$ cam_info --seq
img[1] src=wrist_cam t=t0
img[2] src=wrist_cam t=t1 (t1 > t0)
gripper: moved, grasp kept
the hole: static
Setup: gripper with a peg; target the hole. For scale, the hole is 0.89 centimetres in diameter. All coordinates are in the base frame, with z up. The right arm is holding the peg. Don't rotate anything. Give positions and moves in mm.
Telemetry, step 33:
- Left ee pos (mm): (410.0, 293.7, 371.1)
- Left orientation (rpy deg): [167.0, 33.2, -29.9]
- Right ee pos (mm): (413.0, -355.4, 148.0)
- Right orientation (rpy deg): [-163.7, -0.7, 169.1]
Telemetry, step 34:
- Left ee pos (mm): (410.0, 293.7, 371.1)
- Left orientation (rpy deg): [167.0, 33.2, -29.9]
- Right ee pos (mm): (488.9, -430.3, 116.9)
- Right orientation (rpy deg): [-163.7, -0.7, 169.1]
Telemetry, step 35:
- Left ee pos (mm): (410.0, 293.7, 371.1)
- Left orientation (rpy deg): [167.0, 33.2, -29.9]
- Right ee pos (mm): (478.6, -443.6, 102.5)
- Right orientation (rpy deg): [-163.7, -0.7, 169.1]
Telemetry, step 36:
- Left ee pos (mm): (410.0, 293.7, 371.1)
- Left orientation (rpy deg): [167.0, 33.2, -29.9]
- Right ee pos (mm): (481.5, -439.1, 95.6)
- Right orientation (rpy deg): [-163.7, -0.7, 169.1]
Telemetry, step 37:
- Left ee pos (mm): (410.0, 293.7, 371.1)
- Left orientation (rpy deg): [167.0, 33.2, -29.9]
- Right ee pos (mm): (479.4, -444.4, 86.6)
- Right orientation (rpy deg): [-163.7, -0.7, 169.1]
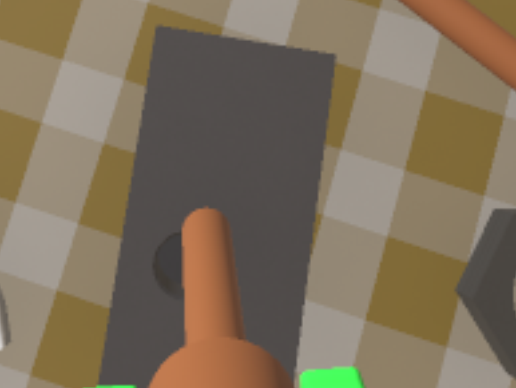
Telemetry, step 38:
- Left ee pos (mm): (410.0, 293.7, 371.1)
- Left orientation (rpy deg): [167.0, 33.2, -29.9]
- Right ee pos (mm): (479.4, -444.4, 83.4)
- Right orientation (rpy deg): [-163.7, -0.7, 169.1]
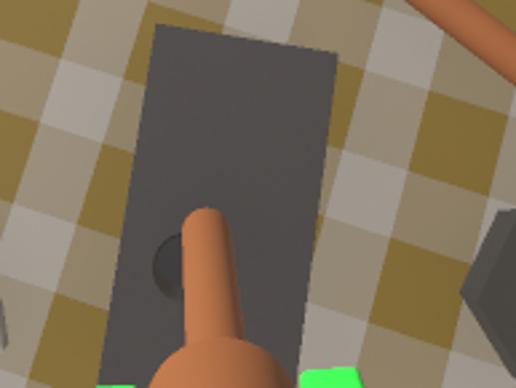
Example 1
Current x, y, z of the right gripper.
(479.4, -444.4, 83.4)
